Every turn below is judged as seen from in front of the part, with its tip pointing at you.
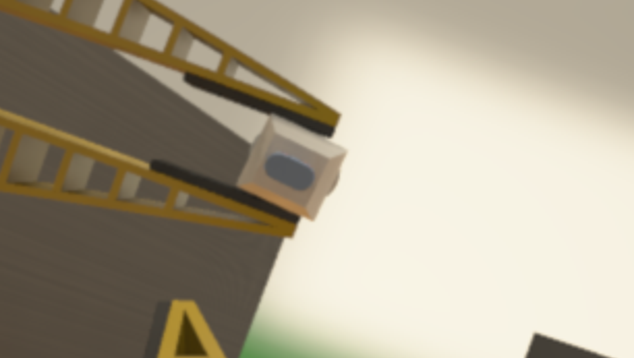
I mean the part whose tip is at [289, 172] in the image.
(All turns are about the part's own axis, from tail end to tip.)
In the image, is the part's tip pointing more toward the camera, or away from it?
Toward
